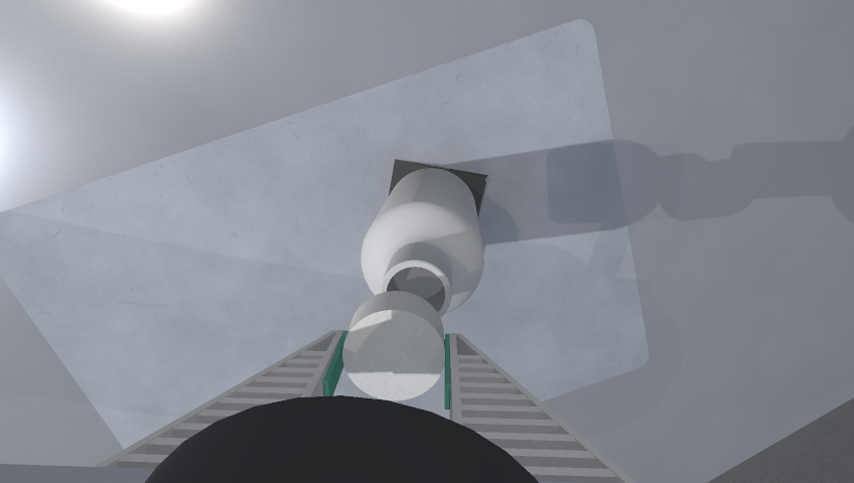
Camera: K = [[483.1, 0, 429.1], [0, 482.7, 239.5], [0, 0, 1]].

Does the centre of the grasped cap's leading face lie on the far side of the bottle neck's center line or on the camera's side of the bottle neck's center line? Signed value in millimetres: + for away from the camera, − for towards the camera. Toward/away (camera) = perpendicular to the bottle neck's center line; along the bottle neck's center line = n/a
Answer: +10.1
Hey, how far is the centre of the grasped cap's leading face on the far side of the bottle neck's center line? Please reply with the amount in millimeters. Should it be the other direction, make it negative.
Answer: +10.1
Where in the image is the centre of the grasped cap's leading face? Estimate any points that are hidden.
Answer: (396, 333)
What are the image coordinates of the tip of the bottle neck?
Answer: (415, 294)
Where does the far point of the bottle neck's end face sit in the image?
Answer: (409, 324)
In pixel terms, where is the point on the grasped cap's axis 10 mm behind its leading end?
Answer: (394, 350)
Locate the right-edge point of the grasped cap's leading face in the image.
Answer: (442, 342)
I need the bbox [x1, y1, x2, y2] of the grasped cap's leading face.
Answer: [350, 290, 443, 374]
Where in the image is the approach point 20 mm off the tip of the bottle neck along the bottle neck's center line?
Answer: (409, 324)
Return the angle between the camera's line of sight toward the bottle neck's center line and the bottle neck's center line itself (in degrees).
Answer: 24°
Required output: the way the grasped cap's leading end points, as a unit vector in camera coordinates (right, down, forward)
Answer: [0.00, -0.29, 0.96]
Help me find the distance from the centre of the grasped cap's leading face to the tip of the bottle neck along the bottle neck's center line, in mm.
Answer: 8.3 mm
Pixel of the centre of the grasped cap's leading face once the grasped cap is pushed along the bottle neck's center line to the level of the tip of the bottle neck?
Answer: (399, 320)
